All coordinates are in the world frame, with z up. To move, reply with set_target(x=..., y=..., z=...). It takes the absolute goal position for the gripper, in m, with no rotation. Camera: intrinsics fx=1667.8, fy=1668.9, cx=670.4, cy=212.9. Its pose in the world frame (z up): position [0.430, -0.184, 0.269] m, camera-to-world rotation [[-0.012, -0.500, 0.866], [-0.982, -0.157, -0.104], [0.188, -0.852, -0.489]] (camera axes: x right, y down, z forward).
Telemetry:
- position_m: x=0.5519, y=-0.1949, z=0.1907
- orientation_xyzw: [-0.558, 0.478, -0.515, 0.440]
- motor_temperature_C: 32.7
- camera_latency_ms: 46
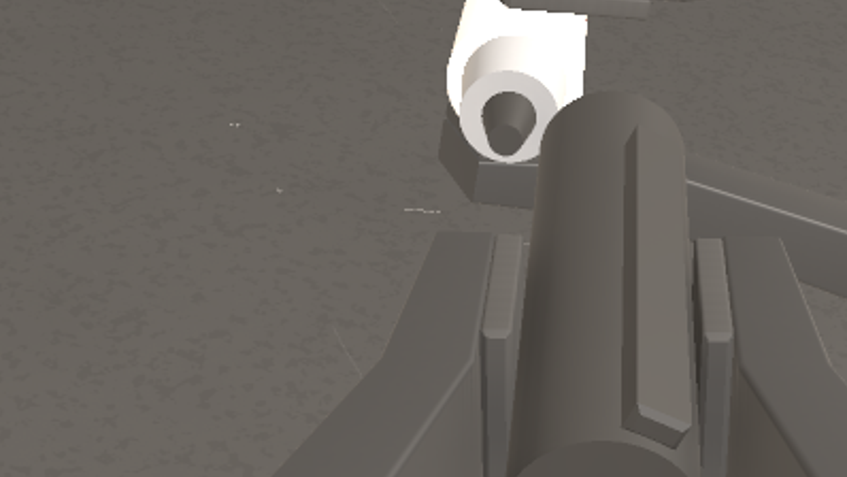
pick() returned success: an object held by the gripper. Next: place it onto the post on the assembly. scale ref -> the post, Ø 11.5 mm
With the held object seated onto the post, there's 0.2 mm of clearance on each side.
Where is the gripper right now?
x=0.5519, y=-0.1949, z=0.1907
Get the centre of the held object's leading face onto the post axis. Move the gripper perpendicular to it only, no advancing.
set_target(x=0.5518, y=-0.1841, z=0.1897)
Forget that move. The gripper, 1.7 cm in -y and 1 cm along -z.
set_target(x=0.5519, y=-0.2119, z=0.1807)
